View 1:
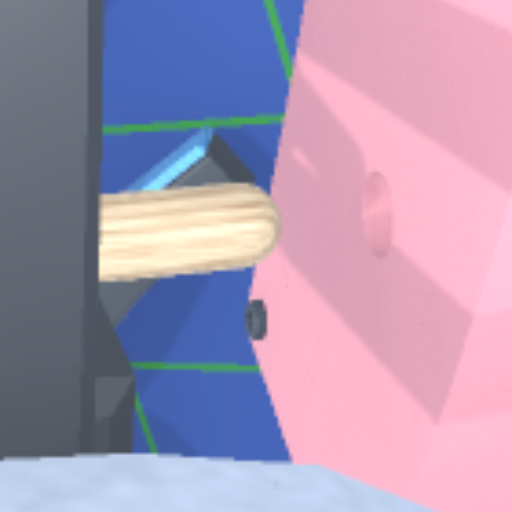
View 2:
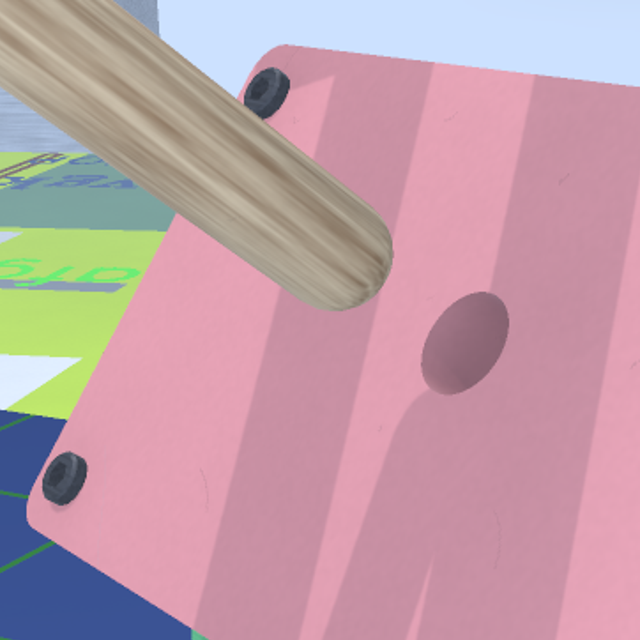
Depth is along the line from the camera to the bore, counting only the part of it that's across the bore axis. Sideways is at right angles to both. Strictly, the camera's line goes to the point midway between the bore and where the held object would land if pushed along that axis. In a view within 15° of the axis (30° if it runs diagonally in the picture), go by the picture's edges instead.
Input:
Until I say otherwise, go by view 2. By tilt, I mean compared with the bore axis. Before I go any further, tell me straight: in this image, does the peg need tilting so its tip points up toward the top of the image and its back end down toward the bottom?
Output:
Yes
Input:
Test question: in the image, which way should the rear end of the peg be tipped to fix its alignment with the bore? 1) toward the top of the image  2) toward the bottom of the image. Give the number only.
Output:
2
